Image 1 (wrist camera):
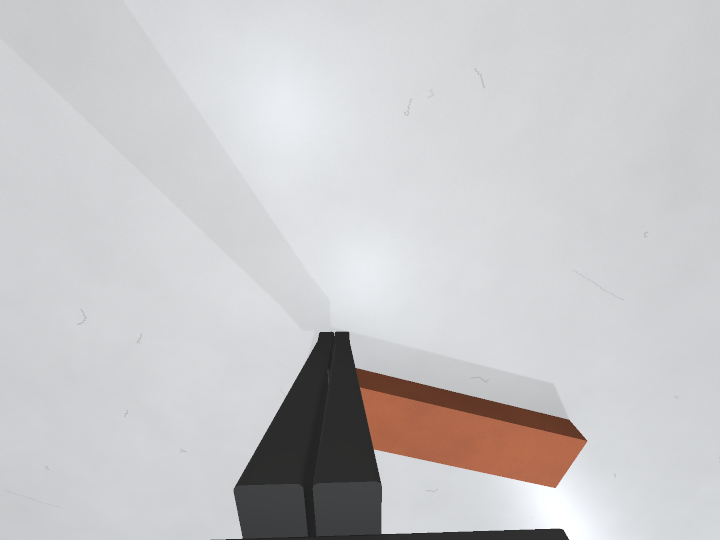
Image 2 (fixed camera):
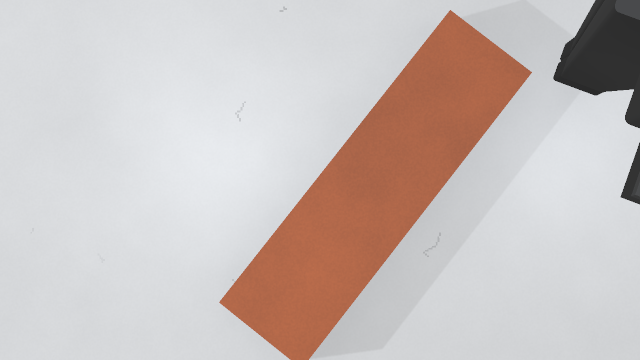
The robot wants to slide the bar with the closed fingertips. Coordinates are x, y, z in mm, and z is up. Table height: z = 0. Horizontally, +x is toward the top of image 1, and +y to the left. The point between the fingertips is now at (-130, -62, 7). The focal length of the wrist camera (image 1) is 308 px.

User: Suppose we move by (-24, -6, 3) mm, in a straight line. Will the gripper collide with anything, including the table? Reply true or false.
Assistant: true
